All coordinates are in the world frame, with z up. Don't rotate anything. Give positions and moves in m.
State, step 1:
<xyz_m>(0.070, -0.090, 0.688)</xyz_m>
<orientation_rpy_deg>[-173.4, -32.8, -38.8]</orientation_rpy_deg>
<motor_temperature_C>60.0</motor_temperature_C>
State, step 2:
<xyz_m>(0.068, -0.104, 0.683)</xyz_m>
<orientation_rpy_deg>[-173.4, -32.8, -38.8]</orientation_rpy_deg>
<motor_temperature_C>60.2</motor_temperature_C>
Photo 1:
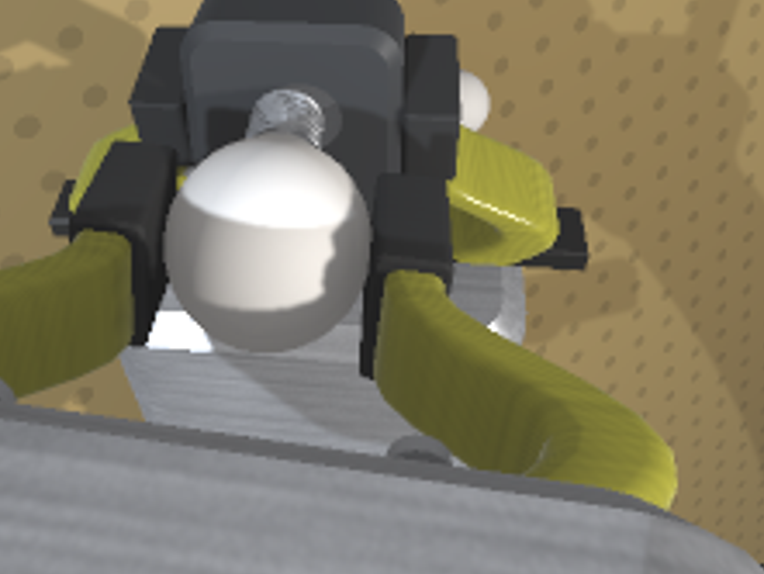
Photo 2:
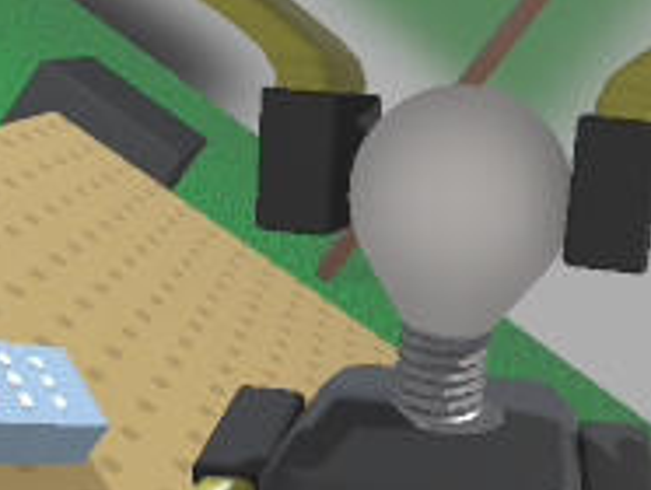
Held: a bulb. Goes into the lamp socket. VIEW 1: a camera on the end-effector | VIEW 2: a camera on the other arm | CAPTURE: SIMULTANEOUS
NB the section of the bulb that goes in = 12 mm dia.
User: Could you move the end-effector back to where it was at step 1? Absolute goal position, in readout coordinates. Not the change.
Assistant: (0.070, -0.090, 0.688)
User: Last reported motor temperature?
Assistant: 60.2 C
